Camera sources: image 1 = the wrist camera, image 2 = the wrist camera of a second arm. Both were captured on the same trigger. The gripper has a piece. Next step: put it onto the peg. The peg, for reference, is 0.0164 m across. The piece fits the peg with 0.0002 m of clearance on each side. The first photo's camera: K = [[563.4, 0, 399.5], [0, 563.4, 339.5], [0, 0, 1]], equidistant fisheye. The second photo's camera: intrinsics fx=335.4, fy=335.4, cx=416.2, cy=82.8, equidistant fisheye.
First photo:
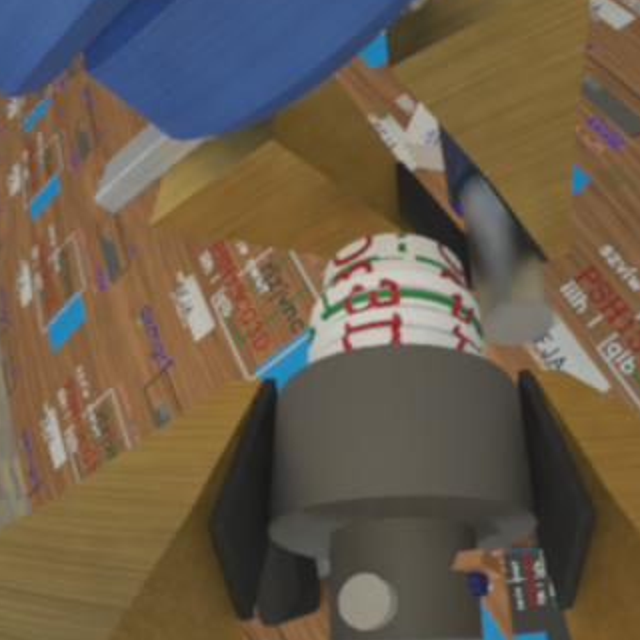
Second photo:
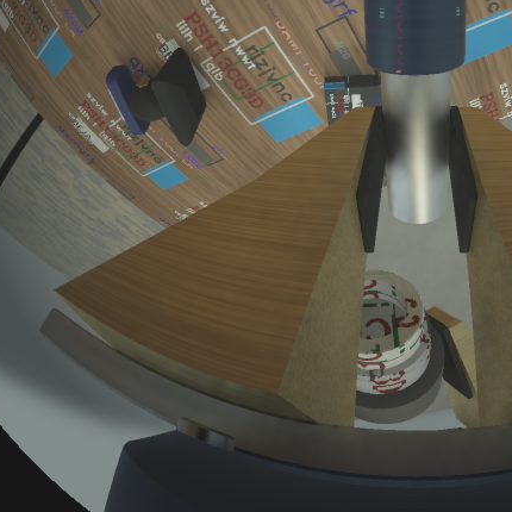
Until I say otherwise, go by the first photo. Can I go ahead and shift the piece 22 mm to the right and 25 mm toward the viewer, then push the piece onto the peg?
Not yet. That move goes the wrong way. Shift the piece 22 mm to the right and 25 mm away from the viewer. Then guide it straight on.
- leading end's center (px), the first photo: (394, 282)
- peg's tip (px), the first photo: (517, 324)
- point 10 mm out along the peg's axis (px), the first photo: (524, 363)
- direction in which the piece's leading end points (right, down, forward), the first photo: [-0.03, -0.82, 0.57]
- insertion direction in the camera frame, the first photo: [-0.03, -0.82, 0.57]
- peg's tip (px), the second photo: (417, 204)
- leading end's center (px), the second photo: (369, 307)
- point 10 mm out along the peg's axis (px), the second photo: (417, 229)
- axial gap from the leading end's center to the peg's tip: 6 mm
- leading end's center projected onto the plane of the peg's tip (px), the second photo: (366, 294)
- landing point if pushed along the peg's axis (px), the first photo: (393, 258)
